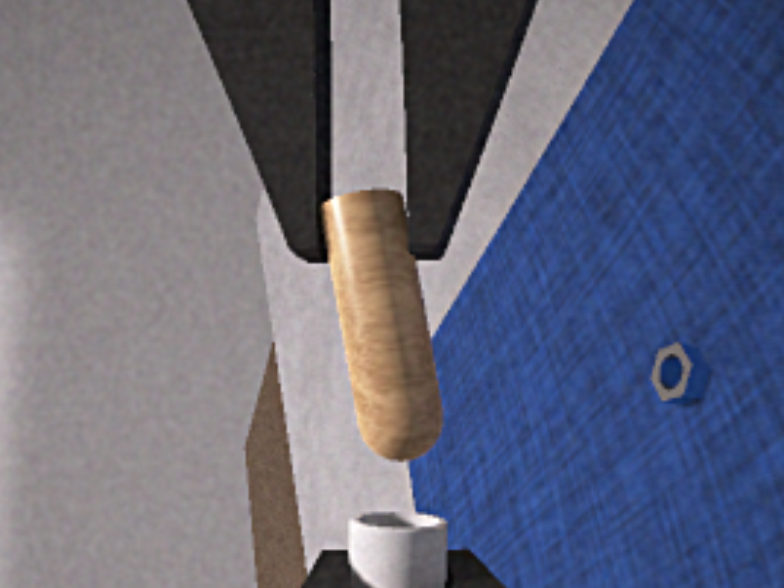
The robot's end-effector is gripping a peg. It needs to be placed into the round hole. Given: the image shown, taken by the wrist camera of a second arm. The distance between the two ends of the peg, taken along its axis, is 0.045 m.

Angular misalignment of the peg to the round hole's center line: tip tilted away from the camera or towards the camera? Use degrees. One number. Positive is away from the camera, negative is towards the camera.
-2

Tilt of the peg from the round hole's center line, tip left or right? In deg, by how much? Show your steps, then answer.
Tip at (407, 460)
30 mm back along its center line: (377, 284)
If it were straight, that would be at (408, 281)
The difference has a component of 31.5 px left
At about 5.97 px/mm, that's 31.5 / 5.97 = 5.3 mm
Its back end leans asin(5.3 / 30) = 10° that way, so its tip points right
=> 10 degrees right
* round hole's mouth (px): (398, 519)
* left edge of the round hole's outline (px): (357, 518)

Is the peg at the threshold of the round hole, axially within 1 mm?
no
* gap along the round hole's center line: 11.2 mm
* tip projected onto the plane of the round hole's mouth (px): (405, 526)
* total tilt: 10 degrees
